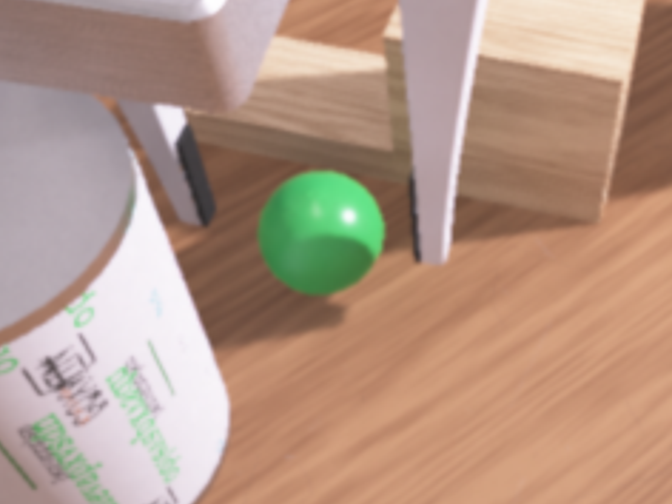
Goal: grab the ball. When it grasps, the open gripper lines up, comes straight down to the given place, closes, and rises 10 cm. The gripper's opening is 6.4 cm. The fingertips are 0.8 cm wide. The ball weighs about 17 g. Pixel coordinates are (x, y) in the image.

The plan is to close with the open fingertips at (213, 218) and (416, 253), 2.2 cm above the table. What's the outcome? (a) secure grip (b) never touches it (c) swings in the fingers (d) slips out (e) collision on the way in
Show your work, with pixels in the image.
Way in: clear.
The fingers overlap it by 1.5 cm from their tips.
Width at the pads: 3.6 cm
Once gripped, the pads press on it about 10° from head-on.
Weight: about 17 g
Center of mass: (321, 233), 0.4 cm horizontally from the middle of where it's gripped
The pads can hold that.
Answer: a
